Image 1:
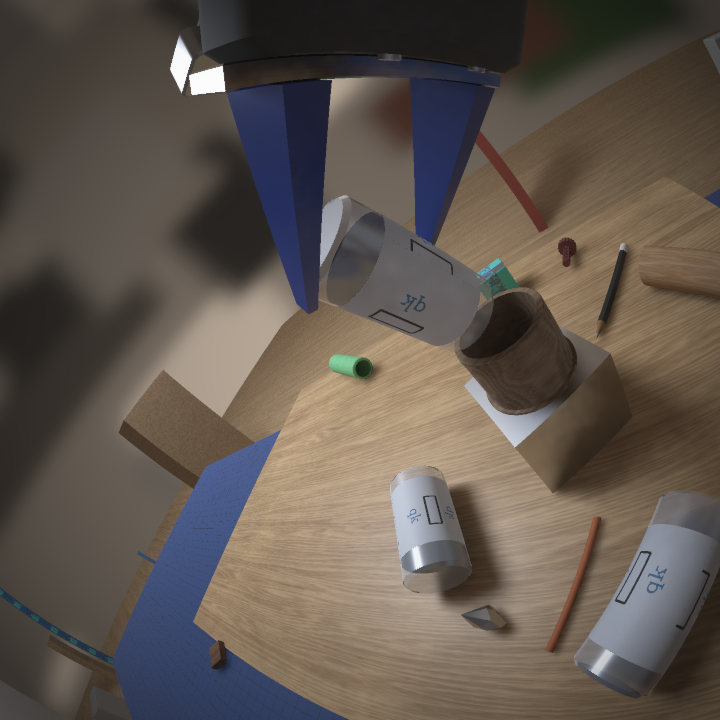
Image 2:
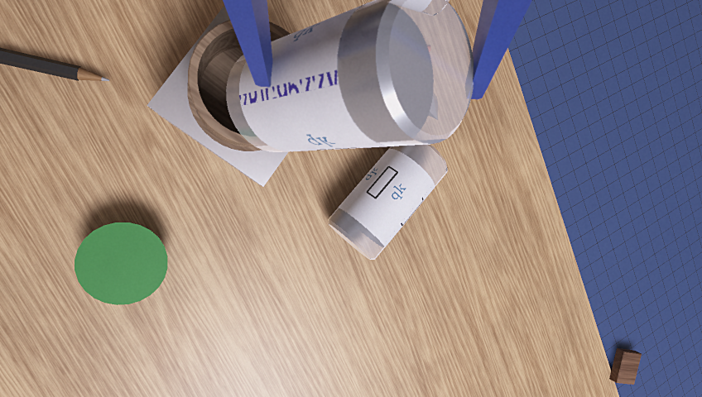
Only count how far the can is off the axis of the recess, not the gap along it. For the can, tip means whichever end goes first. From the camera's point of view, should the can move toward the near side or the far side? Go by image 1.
Toward the near side.
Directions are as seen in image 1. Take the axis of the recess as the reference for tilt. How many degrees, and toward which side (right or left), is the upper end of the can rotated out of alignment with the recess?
16° to the left
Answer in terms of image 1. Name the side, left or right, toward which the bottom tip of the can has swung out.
right
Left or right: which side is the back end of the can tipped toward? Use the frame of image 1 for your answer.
Left
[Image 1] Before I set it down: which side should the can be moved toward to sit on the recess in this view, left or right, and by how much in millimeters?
Right, 9.5 millimeters
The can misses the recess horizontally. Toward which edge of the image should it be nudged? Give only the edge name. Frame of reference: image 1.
right
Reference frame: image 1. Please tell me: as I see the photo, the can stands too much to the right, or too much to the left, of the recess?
Too much to the left
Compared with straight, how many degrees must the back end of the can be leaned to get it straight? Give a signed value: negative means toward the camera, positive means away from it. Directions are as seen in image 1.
+19°
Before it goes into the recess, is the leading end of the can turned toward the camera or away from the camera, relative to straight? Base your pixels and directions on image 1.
away
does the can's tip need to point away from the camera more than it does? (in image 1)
no
